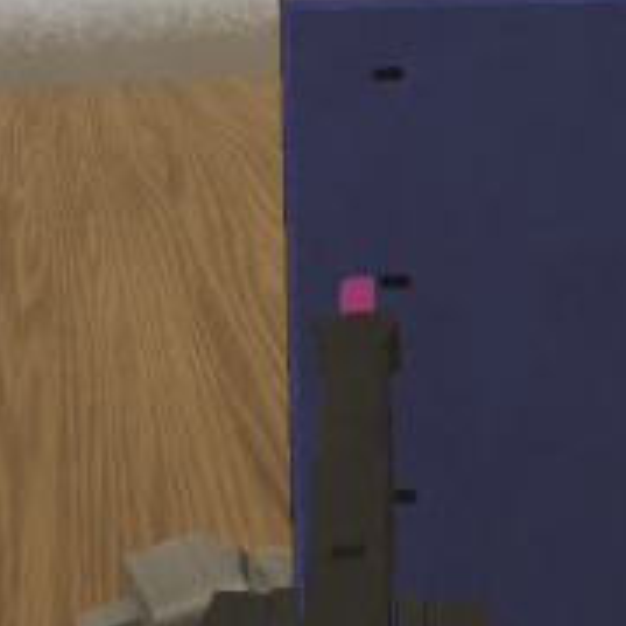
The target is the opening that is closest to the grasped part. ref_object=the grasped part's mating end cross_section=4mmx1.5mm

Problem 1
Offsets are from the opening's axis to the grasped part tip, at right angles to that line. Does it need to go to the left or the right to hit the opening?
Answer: right

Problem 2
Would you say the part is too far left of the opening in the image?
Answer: Yes

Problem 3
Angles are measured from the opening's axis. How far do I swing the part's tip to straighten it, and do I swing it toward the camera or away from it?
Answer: 2°, away from the camera

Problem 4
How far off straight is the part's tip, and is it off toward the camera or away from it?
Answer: 2°, toward the camera

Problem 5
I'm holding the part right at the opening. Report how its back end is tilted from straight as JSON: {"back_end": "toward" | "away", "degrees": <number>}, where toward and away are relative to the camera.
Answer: {"back_end": "away", "degrees": 2}

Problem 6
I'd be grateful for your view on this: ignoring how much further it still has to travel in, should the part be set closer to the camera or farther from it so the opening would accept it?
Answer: farther

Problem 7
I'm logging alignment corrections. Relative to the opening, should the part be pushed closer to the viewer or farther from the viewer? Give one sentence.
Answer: It should be pushed farther from the viewer.

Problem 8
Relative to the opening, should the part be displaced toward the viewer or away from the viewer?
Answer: Away from the viewer
